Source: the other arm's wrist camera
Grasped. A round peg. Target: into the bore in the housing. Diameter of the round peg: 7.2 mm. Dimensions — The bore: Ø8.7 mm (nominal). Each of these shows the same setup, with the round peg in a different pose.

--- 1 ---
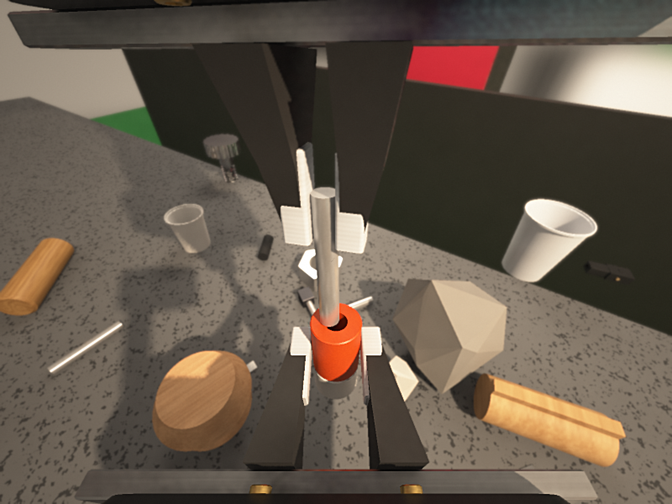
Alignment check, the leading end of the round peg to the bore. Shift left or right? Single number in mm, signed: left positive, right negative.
-2.3
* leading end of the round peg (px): (329,318)
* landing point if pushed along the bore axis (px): (329,320)

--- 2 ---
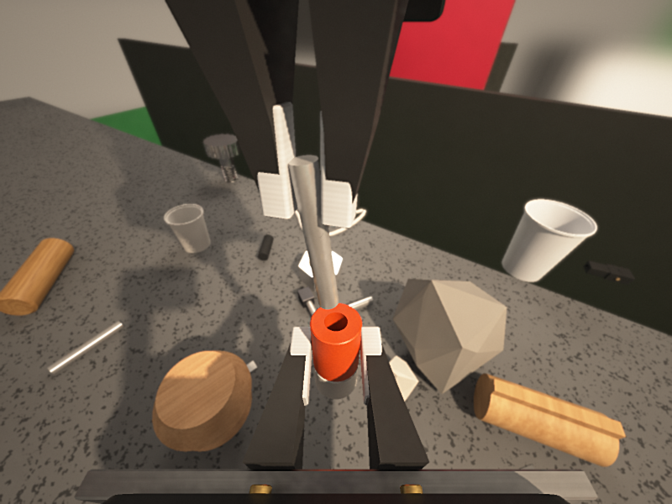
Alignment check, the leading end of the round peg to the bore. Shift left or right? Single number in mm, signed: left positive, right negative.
-2.5
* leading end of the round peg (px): (328,301)
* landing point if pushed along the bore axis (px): (329,319)

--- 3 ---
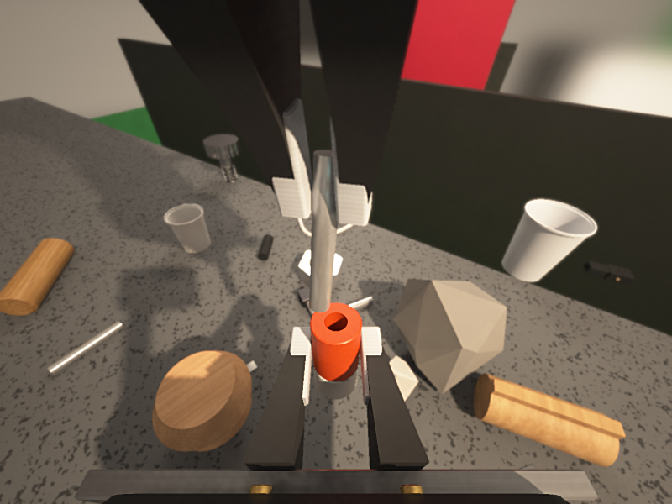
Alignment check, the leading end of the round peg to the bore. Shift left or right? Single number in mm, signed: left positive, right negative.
-5.6
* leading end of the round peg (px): (319,304)
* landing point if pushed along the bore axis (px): (320,325)

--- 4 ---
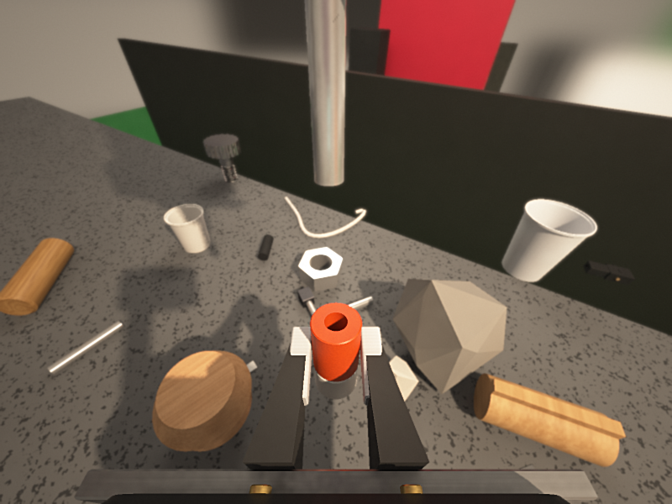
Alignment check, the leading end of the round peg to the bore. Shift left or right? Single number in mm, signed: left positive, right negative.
-1.7
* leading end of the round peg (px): (329,180)
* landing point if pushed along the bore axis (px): (331,323)

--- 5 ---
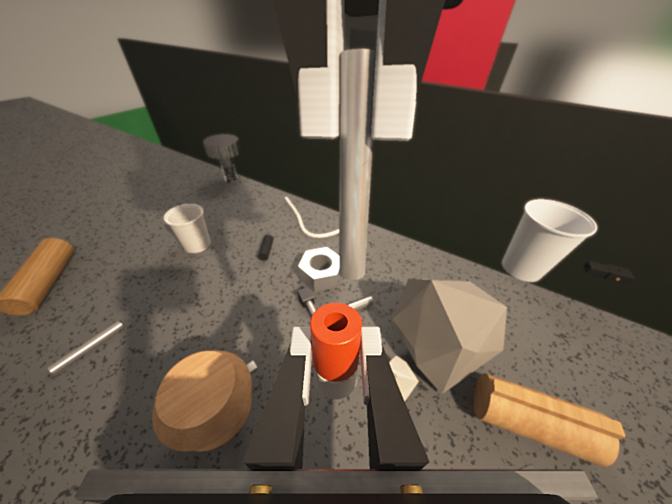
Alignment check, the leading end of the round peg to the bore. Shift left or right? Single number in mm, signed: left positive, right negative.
4.6
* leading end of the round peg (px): (351,272)
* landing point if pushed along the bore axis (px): (348,339)

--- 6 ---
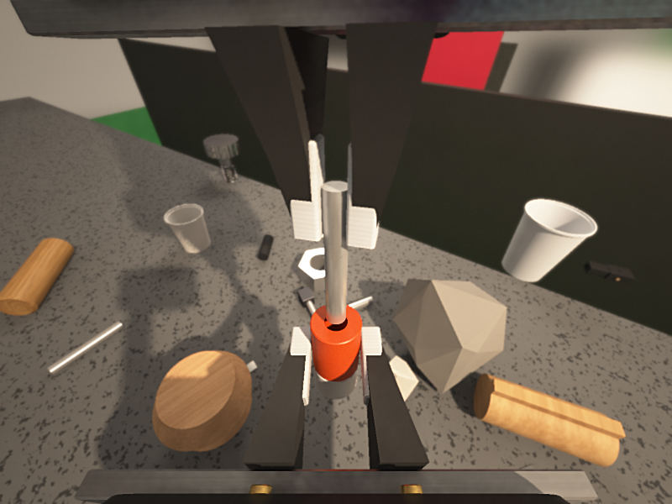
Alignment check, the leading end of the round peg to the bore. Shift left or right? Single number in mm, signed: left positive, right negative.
0.0
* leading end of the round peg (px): (335,316)
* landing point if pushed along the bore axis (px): (335,321)

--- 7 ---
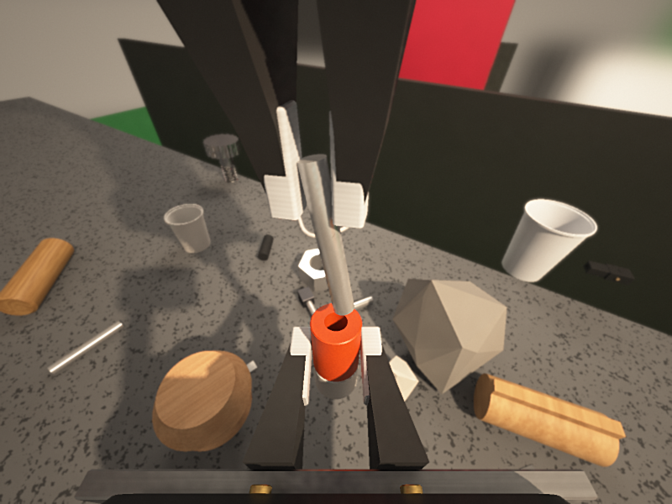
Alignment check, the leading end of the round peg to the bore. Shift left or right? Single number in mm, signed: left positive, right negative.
2.7
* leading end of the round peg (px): (343,307)
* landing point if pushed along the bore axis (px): (343,327)

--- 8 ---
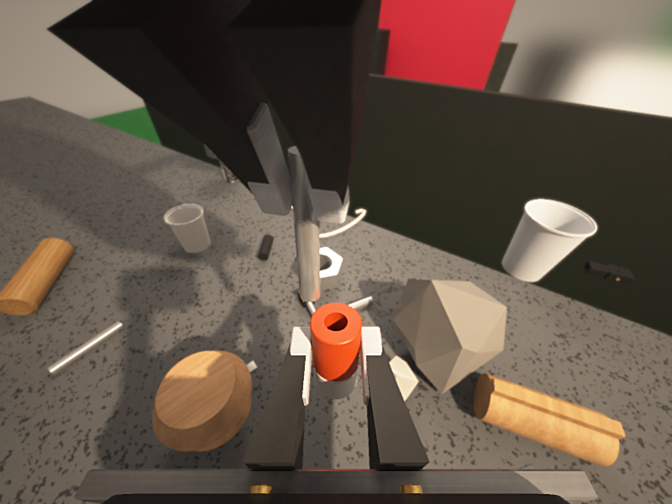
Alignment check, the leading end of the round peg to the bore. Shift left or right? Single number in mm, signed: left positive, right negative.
-8.8
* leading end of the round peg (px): (310,294)
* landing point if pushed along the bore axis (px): (311,315)
